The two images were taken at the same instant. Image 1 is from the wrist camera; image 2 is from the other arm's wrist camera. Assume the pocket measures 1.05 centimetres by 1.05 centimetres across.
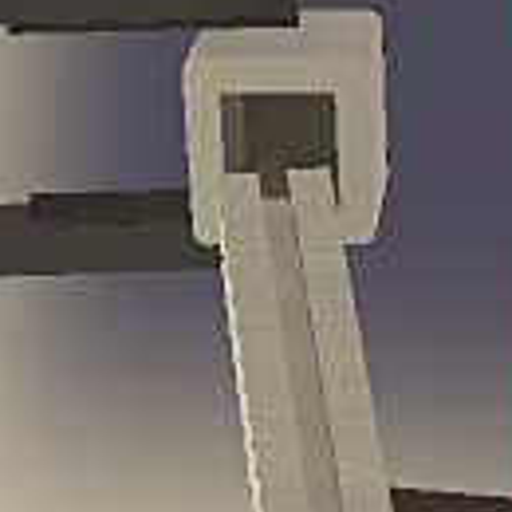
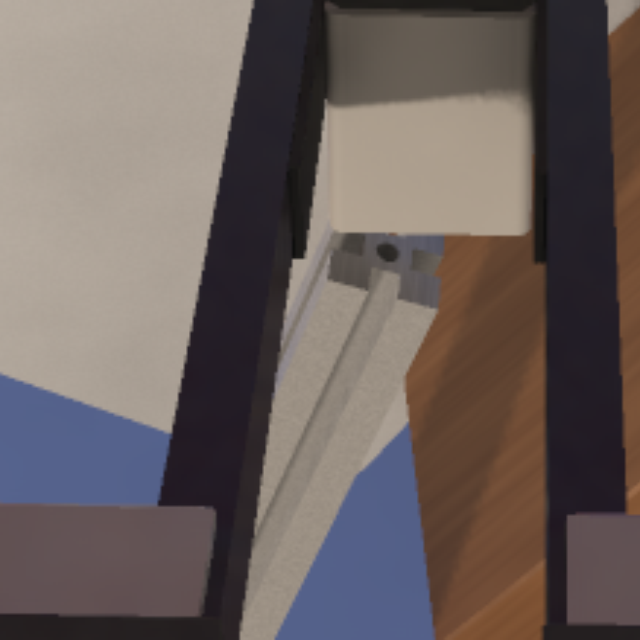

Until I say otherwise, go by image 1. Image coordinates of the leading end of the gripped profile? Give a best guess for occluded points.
[275, 220]
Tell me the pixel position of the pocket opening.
[280, 152]
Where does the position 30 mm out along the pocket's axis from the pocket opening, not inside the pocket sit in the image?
[249, 239]
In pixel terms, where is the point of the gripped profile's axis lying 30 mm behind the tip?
[308, 427]
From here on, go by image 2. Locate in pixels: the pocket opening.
[433, 174]
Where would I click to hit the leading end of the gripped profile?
[388, 252]
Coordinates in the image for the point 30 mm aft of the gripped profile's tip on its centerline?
[291, 458]
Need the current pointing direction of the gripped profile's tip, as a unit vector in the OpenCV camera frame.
[0.34, -0.77, -0.54]
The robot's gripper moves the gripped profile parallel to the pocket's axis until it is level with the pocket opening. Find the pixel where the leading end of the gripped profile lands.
[387, 173]
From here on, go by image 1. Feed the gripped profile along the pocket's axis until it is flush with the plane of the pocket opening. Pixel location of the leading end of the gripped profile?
[283, 197]
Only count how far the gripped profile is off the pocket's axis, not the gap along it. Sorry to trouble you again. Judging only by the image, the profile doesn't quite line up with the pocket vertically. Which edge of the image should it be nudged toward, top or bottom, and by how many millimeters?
Top, 4.0 mm
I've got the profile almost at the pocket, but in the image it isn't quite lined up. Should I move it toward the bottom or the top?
top
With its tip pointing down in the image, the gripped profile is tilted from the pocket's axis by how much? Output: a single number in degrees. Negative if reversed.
-19
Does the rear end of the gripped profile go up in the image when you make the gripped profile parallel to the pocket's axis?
Yes
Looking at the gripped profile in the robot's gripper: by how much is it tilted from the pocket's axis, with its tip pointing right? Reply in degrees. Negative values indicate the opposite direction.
-9
